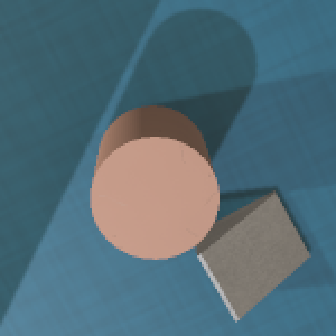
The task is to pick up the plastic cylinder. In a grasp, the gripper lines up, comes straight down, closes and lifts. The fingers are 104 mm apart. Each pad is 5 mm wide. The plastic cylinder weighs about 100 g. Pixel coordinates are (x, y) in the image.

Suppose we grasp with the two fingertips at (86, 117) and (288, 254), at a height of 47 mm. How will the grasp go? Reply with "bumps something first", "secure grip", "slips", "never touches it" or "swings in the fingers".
secure grip
